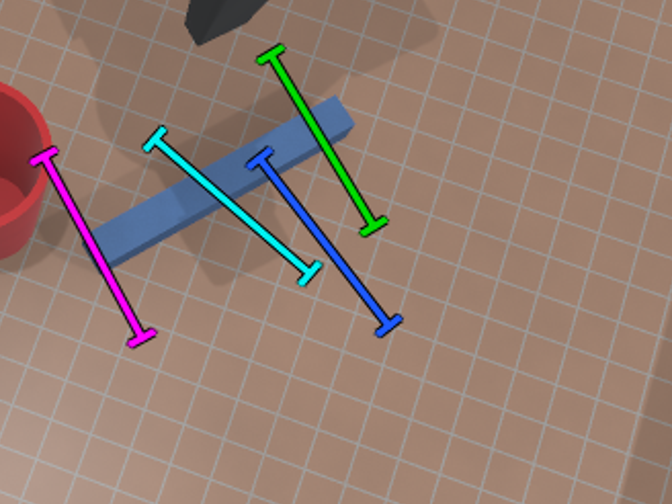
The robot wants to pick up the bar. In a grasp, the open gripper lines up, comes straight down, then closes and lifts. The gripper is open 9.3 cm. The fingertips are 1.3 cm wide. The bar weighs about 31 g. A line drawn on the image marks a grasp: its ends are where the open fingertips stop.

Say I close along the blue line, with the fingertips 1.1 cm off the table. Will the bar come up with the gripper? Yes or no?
No
